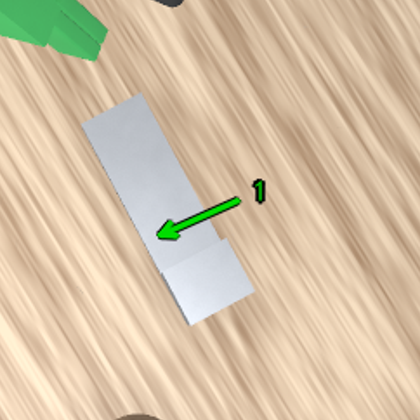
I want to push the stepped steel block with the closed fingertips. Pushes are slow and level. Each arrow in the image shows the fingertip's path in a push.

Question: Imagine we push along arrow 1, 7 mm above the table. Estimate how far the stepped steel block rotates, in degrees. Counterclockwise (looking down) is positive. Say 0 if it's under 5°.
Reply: 40
